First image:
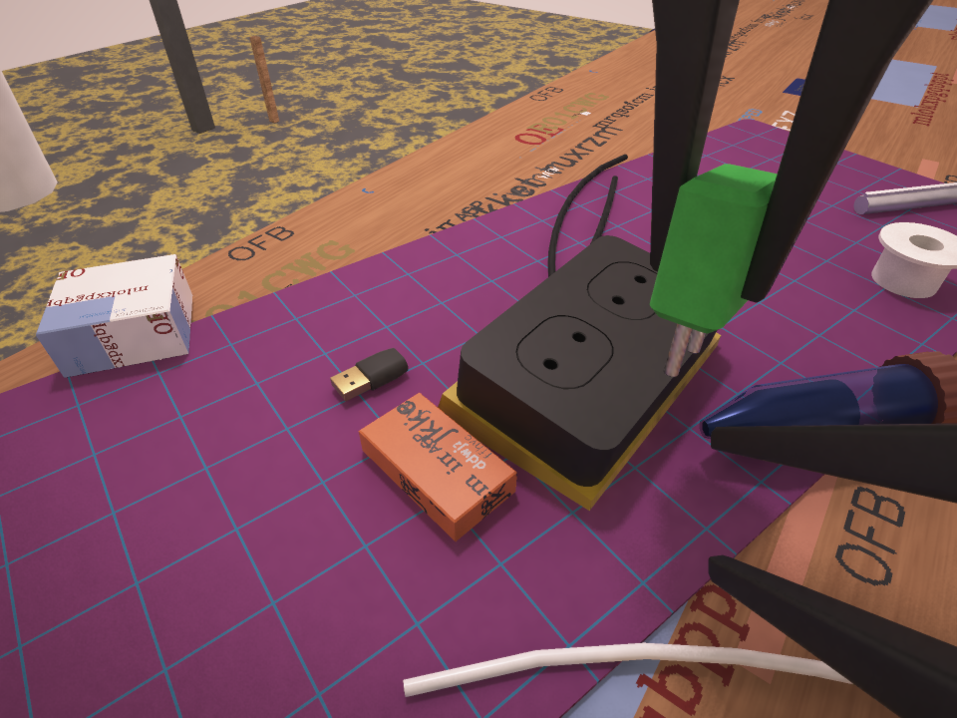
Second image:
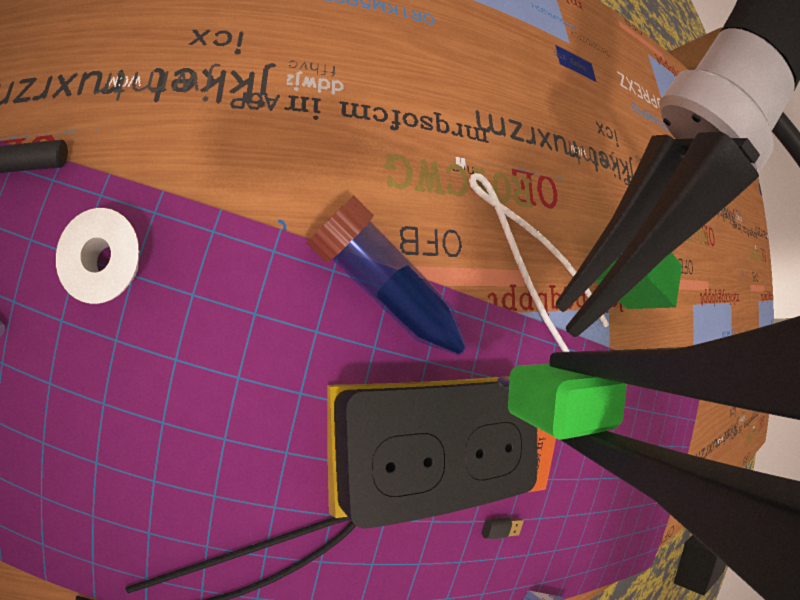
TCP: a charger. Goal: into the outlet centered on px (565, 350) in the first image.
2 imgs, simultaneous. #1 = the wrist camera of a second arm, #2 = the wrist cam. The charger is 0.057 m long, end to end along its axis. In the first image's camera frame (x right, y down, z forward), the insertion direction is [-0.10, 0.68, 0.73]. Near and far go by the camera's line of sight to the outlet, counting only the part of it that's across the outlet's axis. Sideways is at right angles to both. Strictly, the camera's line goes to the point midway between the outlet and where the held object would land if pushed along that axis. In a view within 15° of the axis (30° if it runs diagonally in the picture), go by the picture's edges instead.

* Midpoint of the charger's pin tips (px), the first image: [681, 361]
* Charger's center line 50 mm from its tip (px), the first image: [730, 203]
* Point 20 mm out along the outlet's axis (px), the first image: [577, 309]
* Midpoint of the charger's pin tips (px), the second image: [518, 379]
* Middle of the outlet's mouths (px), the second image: [495, 451]
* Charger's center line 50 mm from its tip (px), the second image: [584, 403]
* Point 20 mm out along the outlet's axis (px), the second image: [520, 456]
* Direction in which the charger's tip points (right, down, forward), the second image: [-0.22, 0.00, 0.98]
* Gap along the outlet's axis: 21.5 mm
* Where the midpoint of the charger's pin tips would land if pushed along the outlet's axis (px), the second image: [491, 379]
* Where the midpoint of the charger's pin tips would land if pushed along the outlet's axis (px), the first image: [659, 404]
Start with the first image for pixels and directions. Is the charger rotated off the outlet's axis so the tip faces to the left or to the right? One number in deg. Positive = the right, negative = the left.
7
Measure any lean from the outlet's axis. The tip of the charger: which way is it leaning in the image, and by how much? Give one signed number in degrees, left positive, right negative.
-7°
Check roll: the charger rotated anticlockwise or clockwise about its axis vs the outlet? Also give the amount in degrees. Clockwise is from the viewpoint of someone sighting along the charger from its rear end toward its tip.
0°
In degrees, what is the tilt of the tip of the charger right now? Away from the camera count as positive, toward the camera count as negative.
-14°
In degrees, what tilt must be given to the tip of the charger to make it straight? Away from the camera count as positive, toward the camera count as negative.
+14°
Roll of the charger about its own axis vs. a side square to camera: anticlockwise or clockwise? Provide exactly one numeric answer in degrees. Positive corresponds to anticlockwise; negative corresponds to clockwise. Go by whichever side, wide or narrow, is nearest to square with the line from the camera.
-13
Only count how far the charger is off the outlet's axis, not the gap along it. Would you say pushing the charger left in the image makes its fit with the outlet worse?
No
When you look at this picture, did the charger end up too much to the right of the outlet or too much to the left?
right
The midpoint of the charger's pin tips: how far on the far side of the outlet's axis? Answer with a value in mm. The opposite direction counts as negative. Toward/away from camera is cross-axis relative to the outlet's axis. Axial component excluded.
-8.6
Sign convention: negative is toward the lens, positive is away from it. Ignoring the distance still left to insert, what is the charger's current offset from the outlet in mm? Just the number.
-8.6
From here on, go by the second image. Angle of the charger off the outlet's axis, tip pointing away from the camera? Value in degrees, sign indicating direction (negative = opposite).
9
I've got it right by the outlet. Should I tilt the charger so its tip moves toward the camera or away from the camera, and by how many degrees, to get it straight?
Tip toward the camera, 9°
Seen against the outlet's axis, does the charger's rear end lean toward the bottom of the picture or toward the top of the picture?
Down
